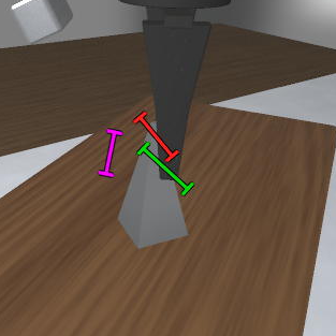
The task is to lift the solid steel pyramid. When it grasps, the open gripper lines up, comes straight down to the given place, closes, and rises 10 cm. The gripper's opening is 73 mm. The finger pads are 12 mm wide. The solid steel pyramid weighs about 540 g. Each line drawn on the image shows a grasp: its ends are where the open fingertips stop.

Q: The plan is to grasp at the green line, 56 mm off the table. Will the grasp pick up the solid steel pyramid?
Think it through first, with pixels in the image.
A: Open fingertips: [143, 148] and [187, 188]
Way in: clear.
The fingers overlap it by 37 mm from their tips.
Width at the pads: 20 mm
Once gripped, the pads press on it about 10° from head-on.
Weight: about 540 g
Center of mass: [152, 200], 6 mm horizontally from the middle of where it's gripped
The pads can hold that.
Answer: Yes
